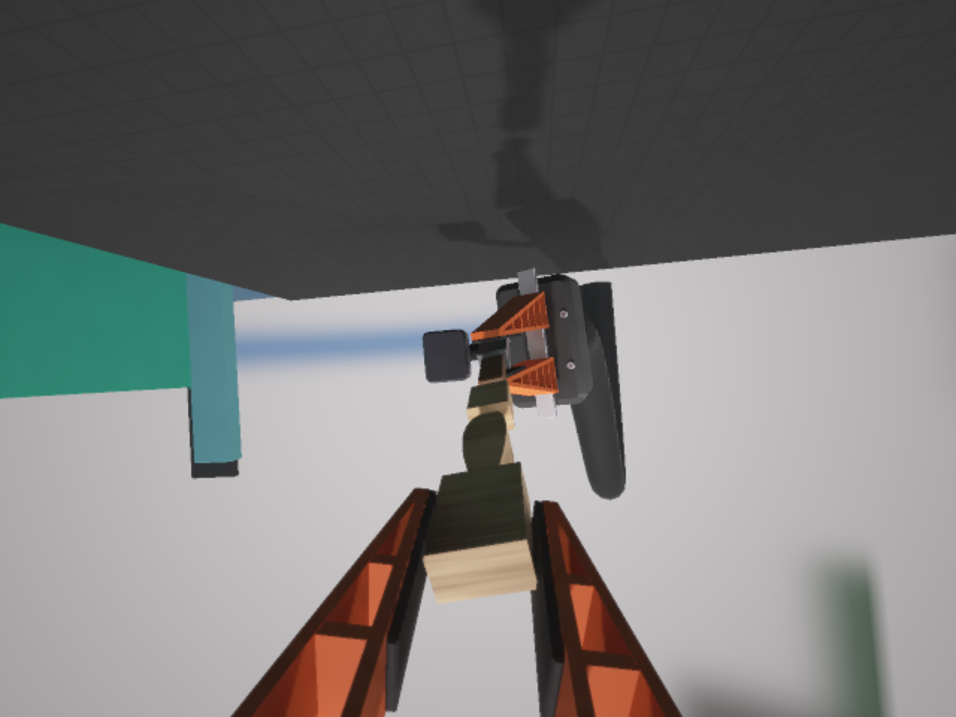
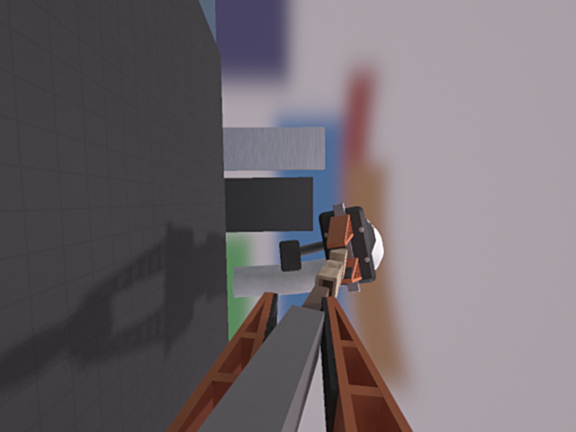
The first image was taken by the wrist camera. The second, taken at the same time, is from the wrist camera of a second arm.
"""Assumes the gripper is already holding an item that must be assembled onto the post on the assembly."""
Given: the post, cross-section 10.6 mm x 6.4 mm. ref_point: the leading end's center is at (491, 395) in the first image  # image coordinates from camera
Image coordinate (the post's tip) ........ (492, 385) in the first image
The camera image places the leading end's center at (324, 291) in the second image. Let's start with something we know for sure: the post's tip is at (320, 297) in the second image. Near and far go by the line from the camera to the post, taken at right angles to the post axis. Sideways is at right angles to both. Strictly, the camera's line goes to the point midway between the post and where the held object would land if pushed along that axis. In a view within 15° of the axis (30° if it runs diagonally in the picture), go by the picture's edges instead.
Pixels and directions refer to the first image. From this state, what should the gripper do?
It's lined up and straight, so push it straight on.
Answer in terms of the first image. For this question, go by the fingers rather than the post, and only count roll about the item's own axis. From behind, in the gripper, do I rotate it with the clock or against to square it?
with
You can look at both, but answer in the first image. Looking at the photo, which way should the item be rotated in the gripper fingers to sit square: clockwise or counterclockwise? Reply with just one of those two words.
clockwise
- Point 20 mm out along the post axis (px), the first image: (490, 403)
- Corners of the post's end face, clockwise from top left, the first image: (480, 381), (501, 377), (504, 388), (482, 392)
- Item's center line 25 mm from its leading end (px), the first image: (490, 423)
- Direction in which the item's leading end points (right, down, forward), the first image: [0.06, -0.28, 0.96]
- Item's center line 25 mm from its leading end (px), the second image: (330, 278)
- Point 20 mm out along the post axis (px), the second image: (326, 285)
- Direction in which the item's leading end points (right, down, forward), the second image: [-0.27, 0.00, -0.96]
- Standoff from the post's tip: 11 mm
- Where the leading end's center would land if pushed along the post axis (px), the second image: (321, 298)
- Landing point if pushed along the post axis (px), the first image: (492, 385)
